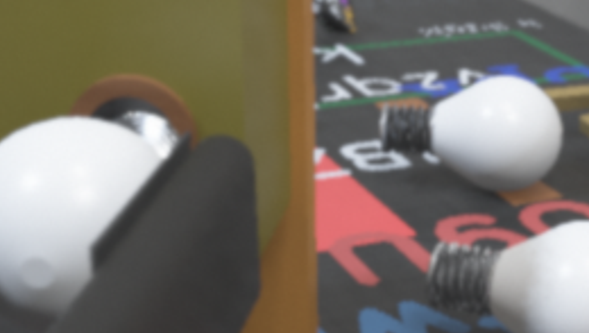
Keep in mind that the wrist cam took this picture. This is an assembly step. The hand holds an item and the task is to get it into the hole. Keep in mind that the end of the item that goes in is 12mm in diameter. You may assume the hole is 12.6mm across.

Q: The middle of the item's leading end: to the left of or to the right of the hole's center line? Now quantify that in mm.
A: Right, 3.9 mm

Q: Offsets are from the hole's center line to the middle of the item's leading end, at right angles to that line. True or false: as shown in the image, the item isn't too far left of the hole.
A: True

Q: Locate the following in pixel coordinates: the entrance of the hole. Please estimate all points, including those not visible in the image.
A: (130, 139)

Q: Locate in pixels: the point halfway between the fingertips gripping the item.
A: (87, 219)

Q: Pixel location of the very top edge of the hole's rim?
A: (125, 96)

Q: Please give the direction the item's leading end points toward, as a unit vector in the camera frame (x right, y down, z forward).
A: [-0.01, -0.33, 0.95]

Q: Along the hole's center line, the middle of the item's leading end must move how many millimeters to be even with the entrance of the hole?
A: 7.0 mm

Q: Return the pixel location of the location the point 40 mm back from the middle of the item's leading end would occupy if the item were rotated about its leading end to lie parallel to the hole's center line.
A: (37, 272)

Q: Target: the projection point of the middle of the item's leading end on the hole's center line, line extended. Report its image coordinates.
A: (115, 155)

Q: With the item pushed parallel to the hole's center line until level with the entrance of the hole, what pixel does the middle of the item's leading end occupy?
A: (157, 136)
